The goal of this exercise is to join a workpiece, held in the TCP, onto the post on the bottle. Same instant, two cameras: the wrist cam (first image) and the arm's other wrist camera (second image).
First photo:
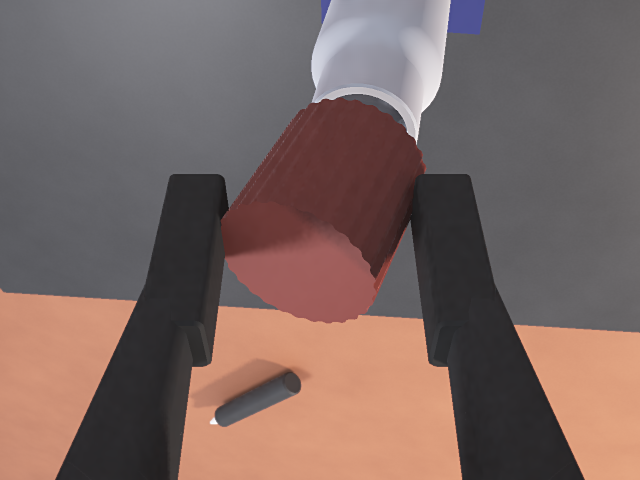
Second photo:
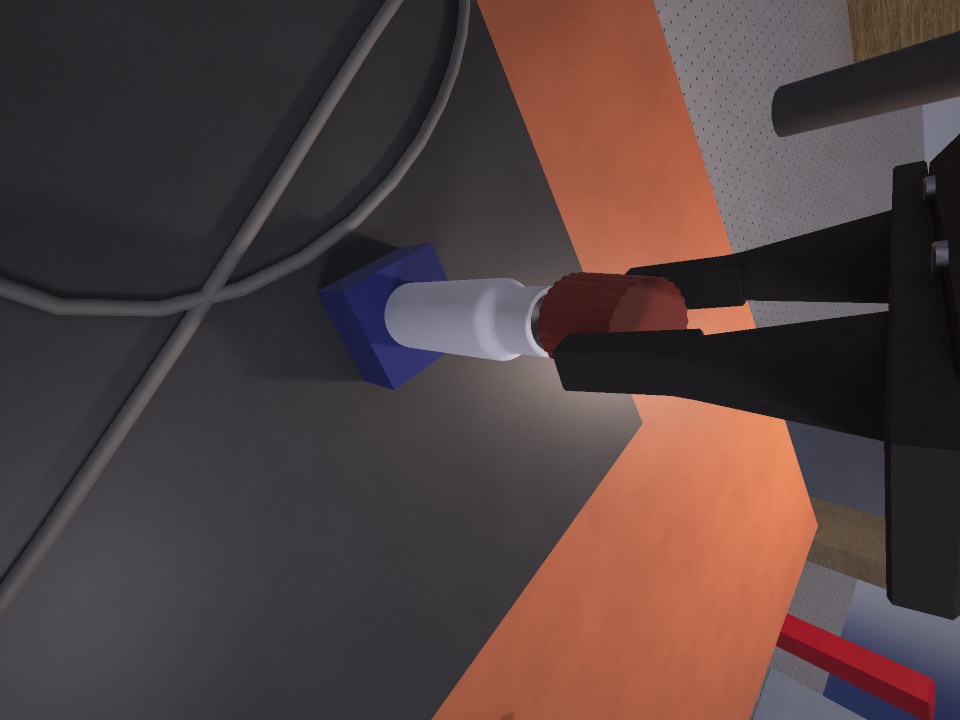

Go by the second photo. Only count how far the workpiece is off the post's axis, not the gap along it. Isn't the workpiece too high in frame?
Yes
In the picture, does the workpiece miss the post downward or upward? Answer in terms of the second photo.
It misses upward in the picture.
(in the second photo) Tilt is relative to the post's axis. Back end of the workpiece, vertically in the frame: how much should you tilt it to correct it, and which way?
6°, up
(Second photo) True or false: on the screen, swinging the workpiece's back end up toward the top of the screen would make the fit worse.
False
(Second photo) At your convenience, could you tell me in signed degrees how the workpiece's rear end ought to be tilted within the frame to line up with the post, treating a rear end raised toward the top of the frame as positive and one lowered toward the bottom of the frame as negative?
+6°
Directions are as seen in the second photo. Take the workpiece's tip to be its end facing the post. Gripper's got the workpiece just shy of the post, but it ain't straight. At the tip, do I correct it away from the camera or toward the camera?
Toward
